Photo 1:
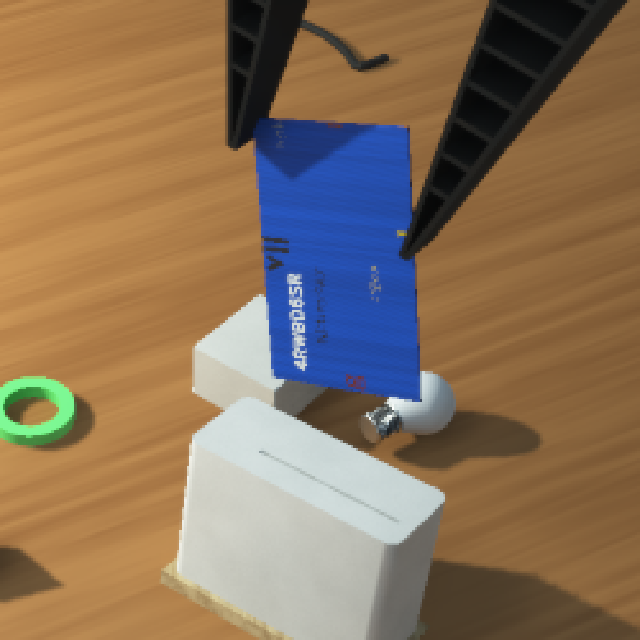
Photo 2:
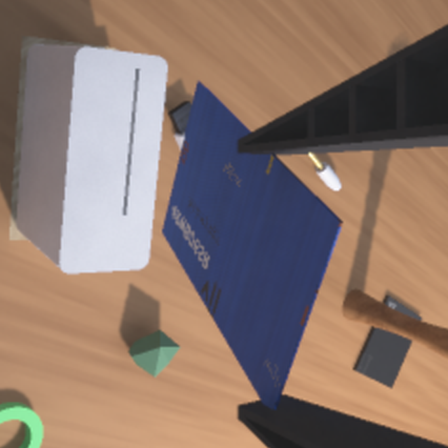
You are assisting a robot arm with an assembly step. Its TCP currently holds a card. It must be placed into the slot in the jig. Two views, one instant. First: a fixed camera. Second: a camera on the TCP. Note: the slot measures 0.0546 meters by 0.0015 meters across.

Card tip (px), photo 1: [345, 389]
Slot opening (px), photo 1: [328, 485]
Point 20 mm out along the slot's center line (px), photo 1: [336, 437]
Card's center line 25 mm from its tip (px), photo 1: [340, 314]
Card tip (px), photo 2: [179, 160]
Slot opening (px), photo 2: [131, 143]
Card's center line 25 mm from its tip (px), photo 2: [207, 196]
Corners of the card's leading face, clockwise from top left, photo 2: [196, 84], [198, 85], [164, 228], [162, 228]
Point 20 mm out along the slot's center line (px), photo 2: [154, 151]
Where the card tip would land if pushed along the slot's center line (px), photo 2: [131, 143]
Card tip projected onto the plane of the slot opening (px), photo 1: [327, 485]

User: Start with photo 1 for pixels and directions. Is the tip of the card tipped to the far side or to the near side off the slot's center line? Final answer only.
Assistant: Near side

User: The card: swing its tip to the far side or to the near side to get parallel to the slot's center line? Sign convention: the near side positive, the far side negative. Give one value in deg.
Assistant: -13

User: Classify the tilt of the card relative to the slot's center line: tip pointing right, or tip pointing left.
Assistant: Right

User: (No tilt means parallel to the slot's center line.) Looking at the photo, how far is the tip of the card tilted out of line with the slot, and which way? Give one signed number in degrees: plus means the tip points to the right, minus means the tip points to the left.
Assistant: 13°

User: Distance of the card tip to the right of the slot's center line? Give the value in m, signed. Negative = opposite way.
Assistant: -0.0001

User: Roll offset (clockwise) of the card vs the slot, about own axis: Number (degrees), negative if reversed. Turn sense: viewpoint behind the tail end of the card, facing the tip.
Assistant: 0

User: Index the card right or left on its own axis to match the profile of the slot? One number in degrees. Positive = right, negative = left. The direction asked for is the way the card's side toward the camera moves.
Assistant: 0
